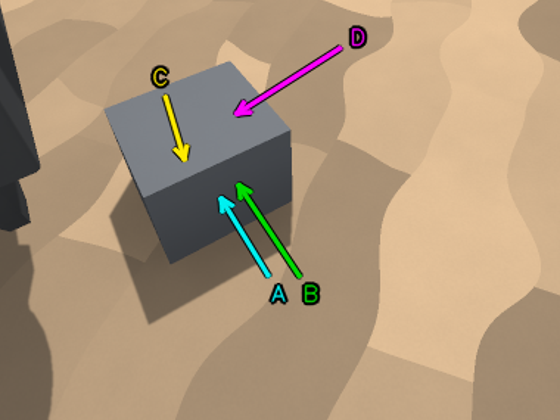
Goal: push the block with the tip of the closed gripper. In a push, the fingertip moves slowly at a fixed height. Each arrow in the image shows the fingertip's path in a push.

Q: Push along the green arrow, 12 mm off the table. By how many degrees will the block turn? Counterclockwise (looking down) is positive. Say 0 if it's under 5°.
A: 6
